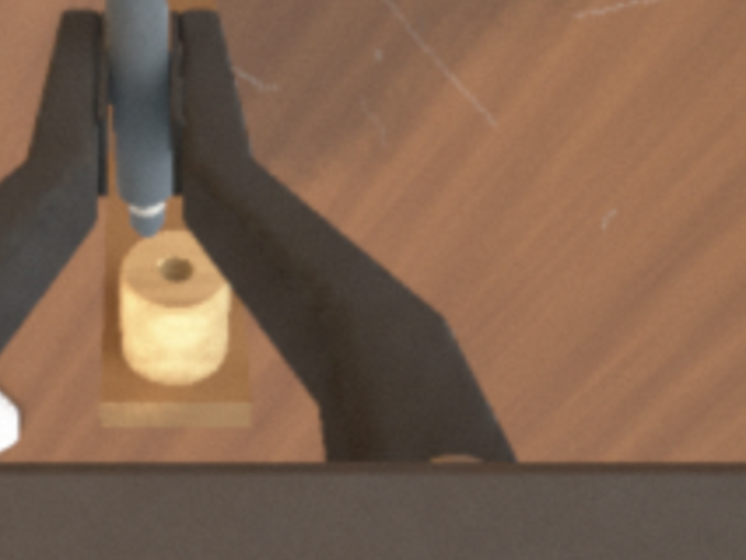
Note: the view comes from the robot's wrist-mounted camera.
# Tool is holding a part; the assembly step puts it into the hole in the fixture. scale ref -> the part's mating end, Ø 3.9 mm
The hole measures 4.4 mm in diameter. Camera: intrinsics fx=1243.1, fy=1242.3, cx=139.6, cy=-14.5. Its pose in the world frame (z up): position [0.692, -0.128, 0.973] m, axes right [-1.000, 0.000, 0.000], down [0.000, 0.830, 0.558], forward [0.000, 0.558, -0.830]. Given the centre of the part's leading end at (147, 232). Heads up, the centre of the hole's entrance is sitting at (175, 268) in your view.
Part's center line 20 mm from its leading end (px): (140, 91)
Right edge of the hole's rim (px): (193, 268)
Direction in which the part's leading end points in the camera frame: [0.04, 0.83, 0.56]
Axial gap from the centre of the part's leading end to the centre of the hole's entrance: 13.7 mm
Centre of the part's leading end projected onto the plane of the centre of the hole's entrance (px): (147, 316)

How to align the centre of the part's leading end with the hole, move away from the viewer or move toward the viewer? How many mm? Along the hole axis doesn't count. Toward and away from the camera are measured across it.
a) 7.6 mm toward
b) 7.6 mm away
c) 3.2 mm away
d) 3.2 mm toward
b

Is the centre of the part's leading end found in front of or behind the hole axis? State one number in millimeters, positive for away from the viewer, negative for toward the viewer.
-7.6

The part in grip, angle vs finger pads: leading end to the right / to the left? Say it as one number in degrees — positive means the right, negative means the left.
+2

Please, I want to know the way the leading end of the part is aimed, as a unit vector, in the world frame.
[-0.04, 1.00, 0.00]

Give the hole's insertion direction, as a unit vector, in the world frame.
[0.00, 1.00, 0.00]

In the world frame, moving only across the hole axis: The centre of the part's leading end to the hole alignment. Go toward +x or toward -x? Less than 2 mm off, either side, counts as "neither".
-x

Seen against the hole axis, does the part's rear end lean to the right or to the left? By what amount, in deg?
2° left
